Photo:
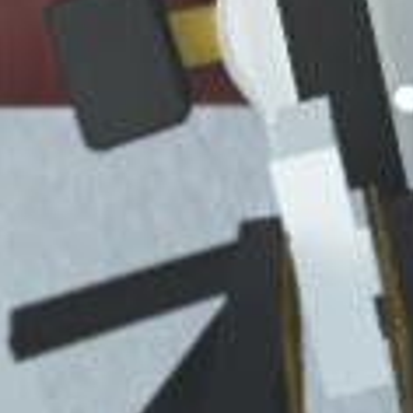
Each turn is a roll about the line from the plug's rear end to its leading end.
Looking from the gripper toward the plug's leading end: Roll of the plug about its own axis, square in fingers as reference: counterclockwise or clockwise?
counterclockwise
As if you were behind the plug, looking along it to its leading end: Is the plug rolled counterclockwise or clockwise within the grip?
counterclockwise
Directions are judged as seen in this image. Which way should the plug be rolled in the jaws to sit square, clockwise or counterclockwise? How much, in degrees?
clockwise, 7°
